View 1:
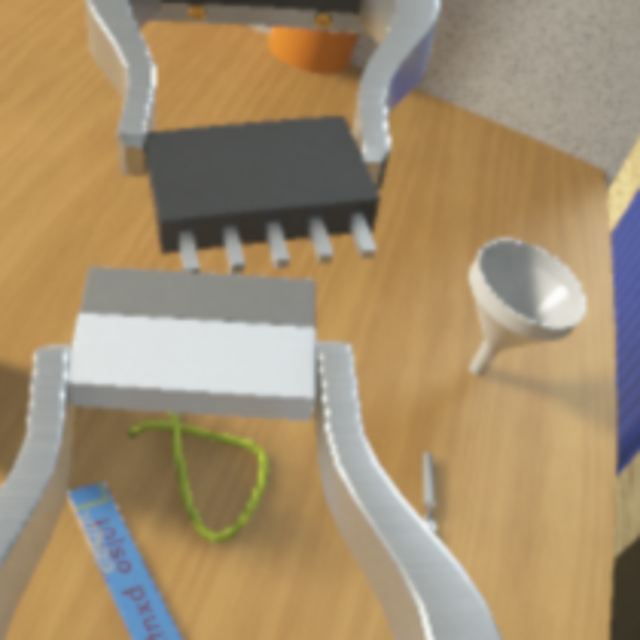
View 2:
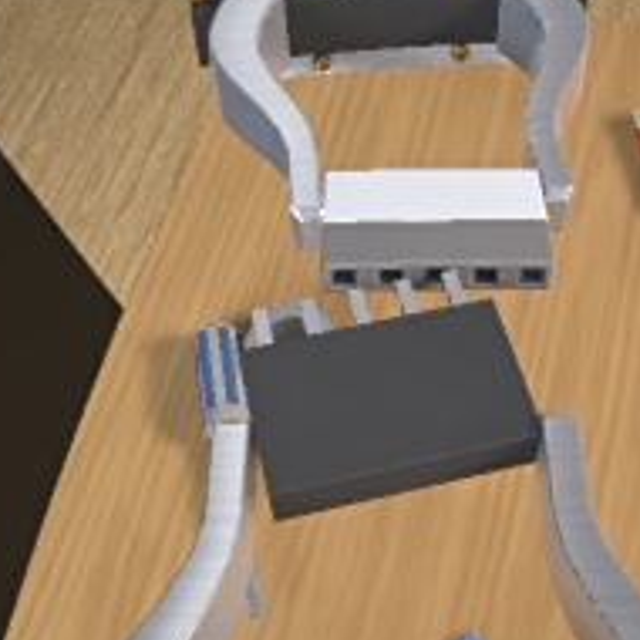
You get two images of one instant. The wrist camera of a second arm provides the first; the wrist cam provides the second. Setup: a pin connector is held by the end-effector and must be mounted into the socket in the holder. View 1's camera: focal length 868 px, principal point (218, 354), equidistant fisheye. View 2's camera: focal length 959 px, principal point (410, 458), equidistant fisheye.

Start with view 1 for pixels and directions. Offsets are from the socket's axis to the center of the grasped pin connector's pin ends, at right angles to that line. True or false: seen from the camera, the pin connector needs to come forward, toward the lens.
False
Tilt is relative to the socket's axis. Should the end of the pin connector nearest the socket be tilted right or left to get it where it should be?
left
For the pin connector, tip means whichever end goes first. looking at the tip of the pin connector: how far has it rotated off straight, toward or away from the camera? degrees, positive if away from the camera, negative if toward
-3°
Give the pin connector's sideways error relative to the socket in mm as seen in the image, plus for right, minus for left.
+13.9 mm
